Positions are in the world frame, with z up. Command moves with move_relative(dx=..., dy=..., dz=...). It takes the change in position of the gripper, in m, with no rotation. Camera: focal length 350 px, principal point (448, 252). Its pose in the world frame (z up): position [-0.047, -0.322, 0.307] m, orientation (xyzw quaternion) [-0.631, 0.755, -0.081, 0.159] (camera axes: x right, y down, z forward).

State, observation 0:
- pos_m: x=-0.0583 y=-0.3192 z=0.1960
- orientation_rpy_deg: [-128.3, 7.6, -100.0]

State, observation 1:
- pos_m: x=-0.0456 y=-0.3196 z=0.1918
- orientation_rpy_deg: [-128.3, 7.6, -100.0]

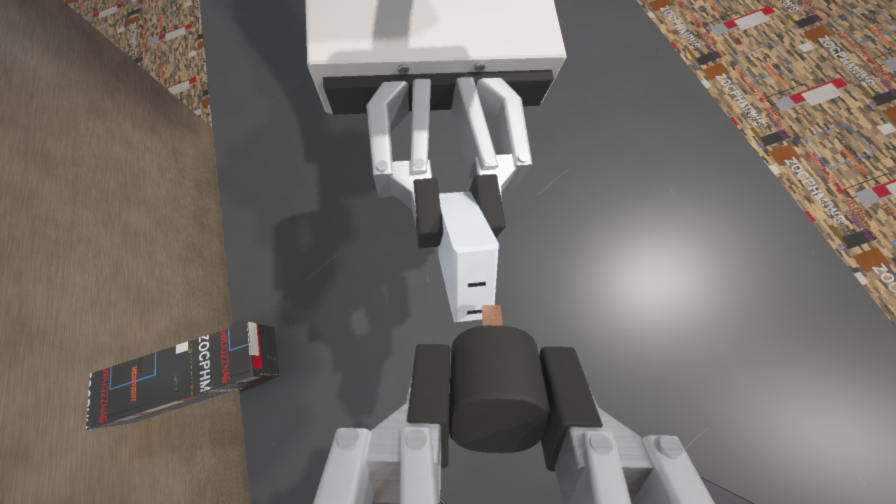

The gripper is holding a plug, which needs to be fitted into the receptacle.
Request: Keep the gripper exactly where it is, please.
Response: move_relative(dx=0.0000, dy=0.0000, dz=0.0000)
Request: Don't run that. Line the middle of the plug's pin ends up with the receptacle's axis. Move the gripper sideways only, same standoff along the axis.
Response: move_relative(dx=0.0023, dy=0.0025, dz=0.0035)
